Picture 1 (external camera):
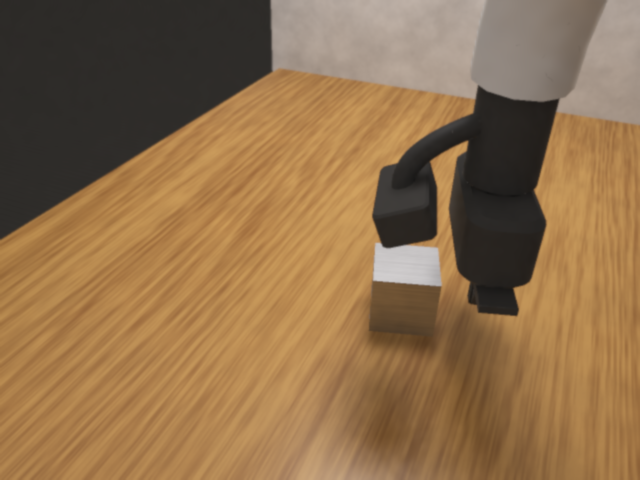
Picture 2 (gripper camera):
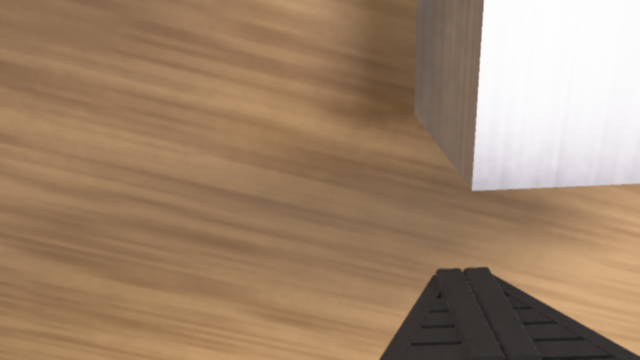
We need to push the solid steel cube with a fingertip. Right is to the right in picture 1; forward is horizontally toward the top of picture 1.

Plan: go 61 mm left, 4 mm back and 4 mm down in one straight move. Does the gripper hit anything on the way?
Yes.
